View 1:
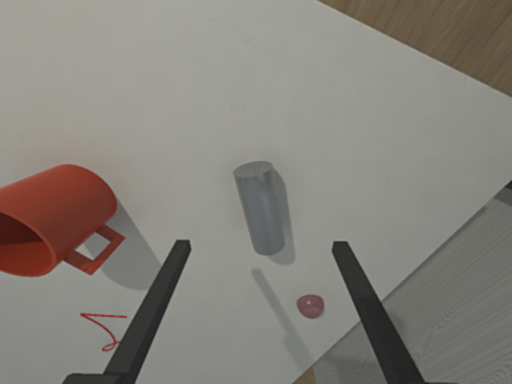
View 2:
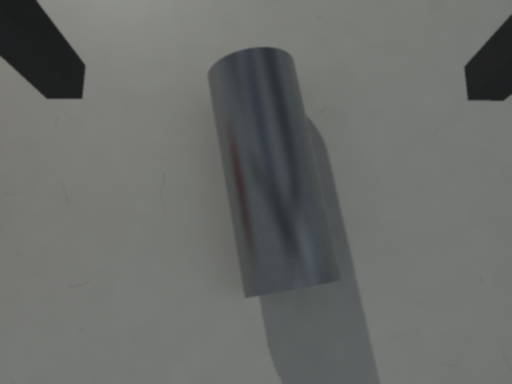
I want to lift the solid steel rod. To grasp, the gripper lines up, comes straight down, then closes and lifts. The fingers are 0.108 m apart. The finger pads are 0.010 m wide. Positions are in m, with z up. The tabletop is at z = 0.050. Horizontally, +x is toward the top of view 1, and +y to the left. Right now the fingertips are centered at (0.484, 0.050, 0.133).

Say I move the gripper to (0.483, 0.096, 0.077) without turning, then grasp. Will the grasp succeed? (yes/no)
no
